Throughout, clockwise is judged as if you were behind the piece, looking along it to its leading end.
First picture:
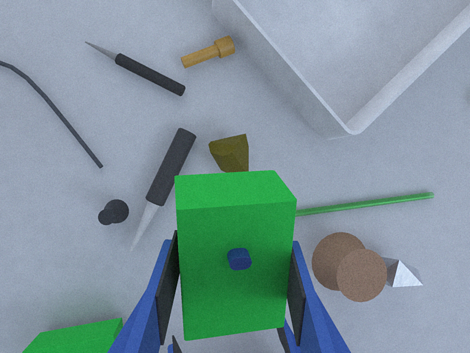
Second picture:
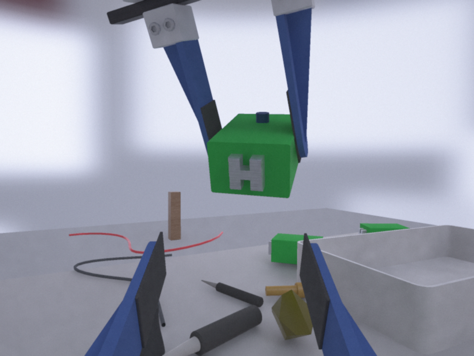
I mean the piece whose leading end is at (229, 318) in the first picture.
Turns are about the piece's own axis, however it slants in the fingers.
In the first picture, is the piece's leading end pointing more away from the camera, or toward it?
away
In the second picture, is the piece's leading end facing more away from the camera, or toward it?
toward
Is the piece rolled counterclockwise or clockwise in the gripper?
counterclockwise
